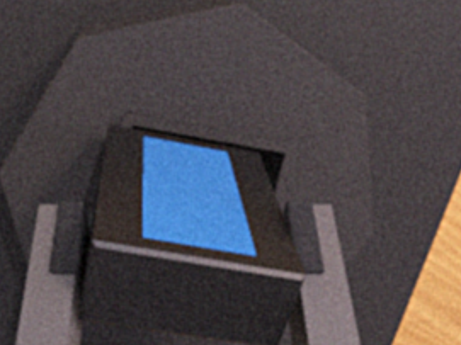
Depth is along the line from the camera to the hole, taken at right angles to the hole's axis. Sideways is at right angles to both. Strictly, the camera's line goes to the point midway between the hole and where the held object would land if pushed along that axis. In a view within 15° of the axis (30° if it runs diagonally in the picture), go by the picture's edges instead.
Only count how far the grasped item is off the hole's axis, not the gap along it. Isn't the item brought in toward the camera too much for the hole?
Yes
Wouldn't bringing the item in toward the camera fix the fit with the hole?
No
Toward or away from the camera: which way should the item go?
Away from the camera
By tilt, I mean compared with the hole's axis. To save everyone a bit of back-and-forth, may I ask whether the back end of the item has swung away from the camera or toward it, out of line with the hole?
Away
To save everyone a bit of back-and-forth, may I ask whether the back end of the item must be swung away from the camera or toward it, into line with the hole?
Toward
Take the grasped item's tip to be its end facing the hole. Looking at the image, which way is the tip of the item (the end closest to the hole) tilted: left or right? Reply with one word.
right
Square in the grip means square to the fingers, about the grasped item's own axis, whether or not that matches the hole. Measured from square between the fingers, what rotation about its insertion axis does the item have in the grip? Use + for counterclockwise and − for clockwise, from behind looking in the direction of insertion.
-12°
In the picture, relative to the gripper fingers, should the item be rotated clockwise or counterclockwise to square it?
It should be rotated counterclockwise.
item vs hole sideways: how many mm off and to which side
6.0 mm, left
